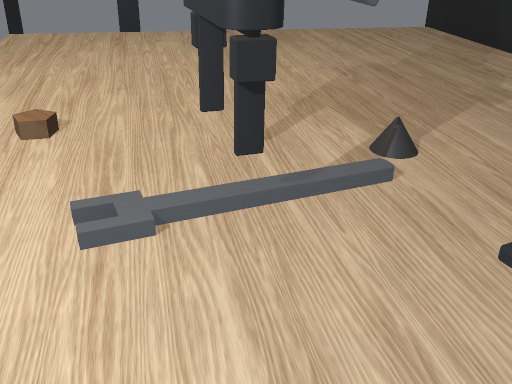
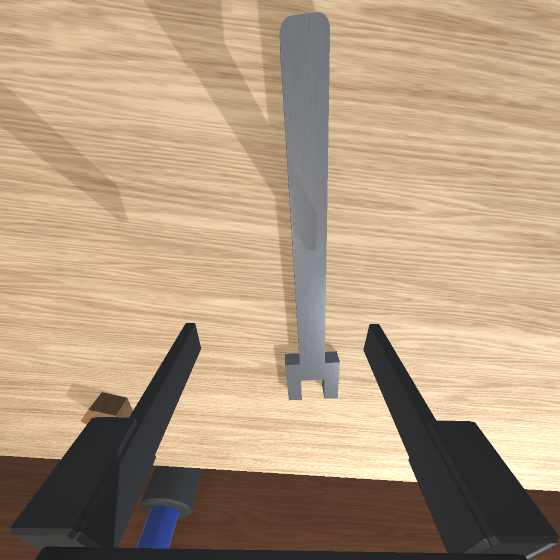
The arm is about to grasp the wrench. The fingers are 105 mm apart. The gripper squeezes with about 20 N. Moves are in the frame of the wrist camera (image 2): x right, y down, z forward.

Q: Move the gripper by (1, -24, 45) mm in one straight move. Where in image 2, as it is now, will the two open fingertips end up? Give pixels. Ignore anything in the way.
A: (219, 292) and (345, 293)

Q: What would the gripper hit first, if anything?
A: Nothing
